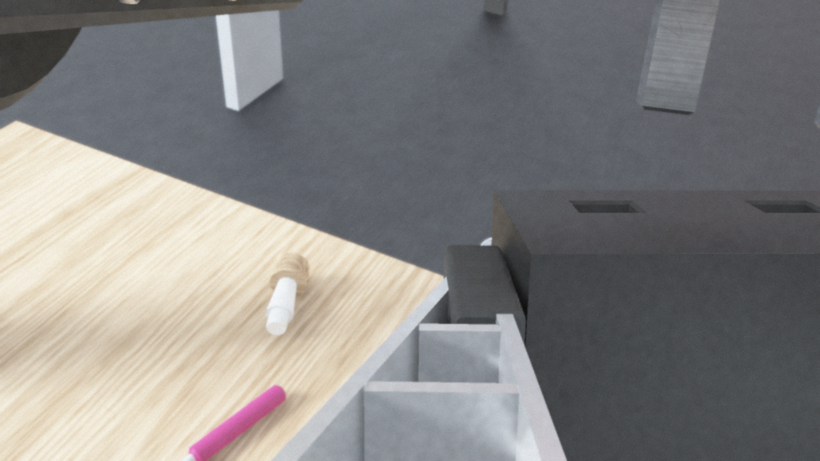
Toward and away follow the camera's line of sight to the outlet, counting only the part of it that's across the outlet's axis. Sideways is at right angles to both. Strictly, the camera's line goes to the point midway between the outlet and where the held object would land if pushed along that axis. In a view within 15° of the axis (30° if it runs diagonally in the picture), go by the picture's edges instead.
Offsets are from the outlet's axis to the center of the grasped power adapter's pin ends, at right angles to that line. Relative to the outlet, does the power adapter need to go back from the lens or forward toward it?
Forward toward the lens, 6.9 mm.
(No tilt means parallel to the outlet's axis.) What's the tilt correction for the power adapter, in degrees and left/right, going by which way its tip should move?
5.4° right
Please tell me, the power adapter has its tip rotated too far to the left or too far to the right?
Too far to the left.
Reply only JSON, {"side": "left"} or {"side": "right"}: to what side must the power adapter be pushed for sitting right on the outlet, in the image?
{"side": "left"}
